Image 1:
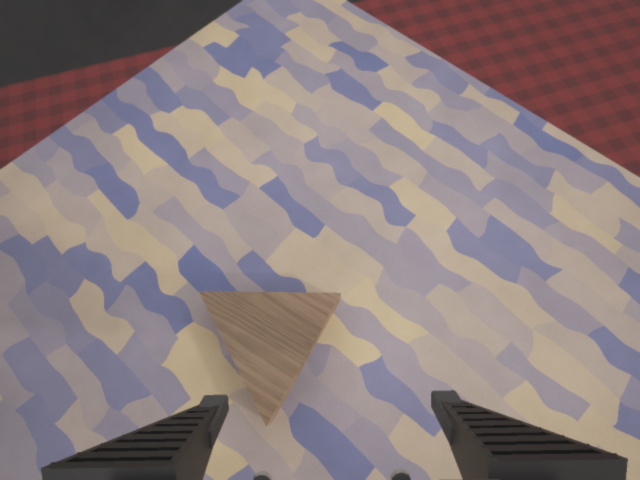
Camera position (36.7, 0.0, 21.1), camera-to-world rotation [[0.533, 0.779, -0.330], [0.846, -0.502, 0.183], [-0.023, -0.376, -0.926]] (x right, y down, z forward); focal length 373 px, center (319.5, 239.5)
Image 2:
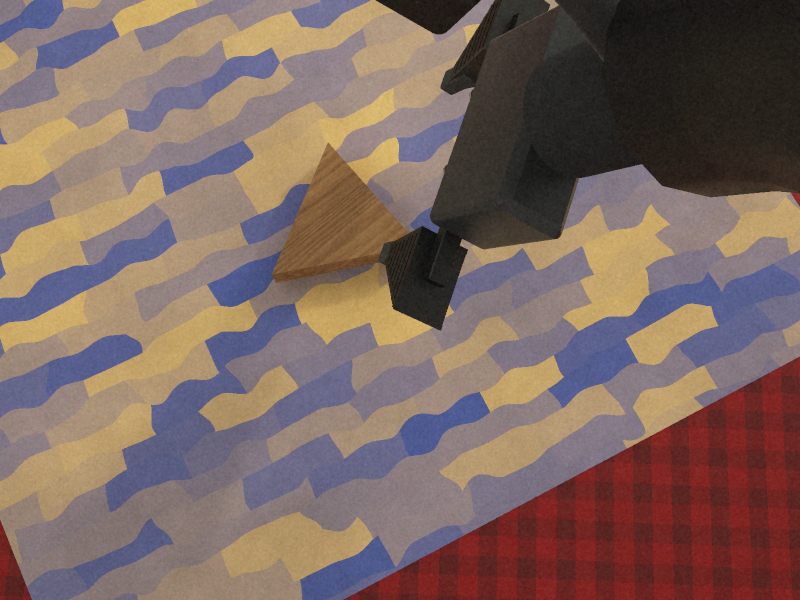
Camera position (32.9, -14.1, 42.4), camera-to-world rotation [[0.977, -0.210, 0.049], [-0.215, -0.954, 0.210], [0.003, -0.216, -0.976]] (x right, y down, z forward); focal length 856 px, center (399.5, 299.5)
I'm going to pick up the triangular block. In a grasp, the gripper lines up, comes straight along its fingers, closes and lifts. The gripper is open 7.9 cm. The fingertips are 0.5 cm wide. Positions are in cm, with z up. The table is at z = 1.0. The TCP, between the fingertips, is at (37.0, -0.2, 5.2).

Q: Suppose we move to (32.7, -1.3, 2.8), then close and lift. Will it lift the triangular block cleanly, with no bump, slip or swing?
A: No.

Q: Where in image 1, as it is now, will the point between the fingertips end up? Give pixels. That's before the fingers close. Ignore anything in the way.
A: (263, 331)

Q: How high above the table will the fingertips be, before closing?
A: 1.8 cm
